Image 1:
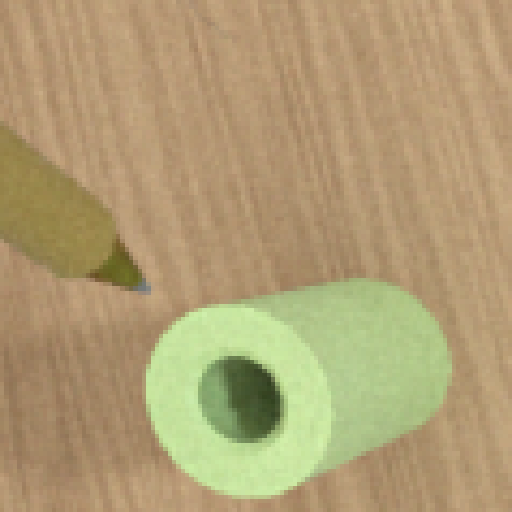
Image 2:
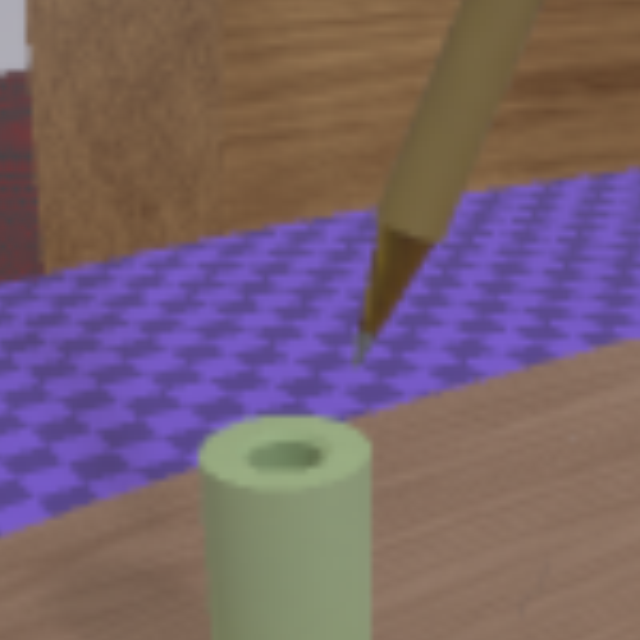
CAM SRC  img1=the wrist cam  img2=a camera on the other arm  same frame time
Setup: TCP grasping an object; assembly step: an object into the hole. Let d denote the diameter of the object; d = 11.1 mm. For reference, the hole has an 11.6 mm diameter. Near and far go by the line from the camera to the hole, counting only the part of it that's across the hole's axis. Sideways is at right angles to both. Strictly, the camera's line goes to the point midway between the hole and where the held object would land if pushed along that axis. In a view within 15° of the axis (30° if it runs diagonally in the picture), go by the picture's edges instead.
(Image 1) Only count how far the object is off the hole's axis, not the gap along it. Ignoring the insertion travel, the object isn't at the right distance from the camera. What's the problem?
It's too far from the camera.
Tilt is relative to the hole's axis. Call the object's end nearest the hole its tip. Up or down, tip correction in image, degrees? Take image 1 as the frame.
Up 20°
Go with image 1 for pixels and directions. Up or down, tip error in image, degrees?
Down 20°
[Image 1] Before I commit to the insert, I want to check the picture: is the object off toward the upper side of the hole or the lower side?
It's off toward the upper side in the picture.
